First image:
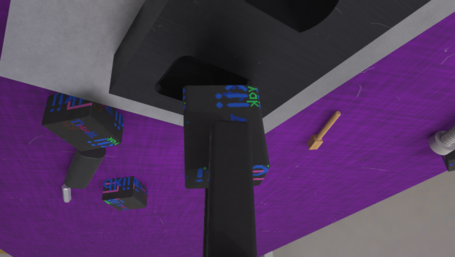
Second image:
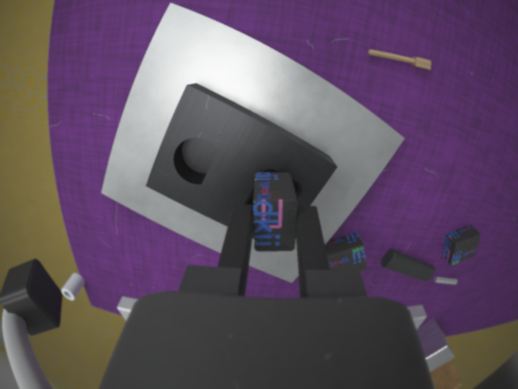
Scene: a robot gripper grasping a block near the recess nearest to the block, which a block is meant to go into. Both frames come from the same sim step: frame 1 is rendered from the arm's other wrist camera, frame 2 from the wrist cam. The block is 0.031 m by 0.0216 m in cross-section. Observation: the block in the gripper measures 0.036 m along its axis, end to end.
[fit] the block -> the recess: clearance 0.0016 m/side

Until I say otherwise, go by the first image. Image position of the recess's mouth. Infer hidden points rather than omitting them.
(204, 87)
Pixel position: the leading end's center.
(218, 99)
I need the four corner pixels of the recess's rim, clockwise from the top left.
(183, 56), (251, 84), (220, 110), (156, 89)
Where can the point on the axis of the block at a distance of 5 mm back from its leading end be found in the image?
(219, 109)
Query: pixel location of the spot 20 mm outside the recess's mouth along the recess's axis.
(206, 125)
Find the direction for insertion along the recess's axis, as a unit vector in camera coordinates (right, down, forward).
[-0.07, -0.86, 0.50]
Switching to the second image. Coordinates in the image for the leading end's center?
(272, 195)
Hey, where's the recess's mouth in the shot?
(271, 199)
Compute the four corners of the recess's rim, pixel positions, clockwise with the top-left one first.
(268, 169), (301, 187), (274, 226), (242, 211)
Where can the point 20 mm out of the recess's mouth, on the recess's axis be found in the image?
(272, 215)
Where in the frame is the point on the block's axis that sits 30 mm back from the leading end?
(274, 220)
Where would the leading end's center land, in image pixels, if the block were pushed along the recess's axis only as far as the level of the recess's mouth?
(272, 191)
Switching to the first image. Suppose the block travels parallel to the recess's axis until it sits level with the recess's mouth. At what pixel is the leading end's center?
(217, 87)
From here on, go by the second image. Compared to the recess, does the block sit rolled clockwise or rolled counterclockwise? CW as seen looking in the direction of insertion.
Counterclockwise
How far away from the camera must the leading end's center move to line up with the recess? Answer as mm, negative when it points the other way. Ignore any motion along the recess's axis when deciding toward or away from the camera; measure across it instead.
6
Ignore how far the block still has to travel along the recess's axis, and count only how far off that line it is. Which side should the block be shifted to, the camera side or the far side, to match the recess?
The far side, 6 mm.
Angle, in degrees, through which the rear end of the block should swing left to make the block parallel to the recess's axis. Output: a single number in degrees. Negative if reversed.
0
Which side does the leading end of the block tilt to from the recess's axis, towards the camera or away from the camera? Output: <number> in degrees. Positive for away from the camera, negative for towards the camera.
1
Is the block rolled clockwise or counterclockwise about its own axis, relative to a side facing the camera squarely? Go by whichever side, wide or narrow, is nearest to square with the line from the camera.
Clockwise
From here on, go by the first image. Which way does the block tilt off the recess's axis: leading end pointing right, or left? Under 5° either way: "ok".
ok
